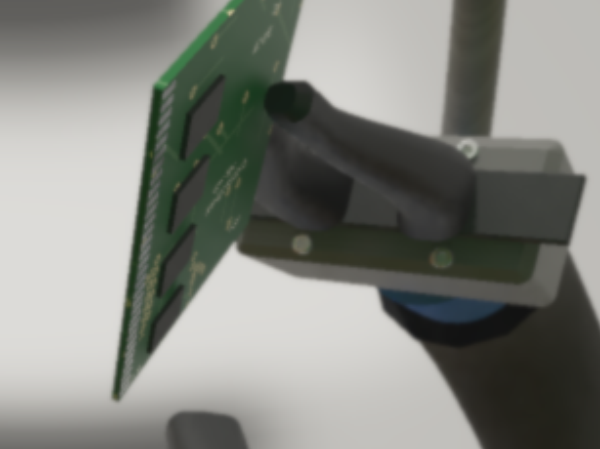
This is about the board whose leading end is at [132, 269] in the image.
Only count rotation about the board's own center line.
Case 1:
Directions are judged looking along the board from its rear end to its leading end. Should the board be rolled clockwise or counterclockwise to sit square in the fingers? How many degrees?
17 degrees clockwise
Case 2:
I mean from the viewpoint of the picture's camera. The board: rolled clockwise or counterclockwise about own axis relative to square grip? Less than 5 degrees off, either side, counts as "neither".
clockwise
